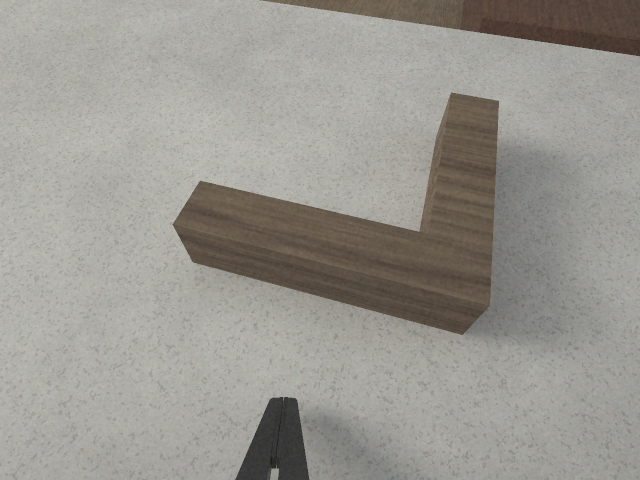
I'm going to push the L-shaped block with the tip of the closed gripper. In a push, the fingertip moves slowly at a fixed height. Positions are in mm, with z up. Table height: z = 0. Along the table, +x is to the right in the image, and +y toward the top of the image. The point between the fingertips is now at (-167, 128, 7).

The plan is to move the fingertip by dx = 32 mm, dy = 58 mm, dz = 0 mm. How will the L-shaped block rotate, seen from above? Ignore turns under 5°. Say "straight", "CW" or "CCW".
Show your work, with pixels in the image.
The push goes from (283, 402) to (375, 241).
In the image, it goes mostly up.
The center of mass is at (389, 220). Projected to the push's height, it's at (387, 229).
The push's line passes through the center of mass.
Pushing up, through the center of mass, slides it with almost no turn.
Answer: straight
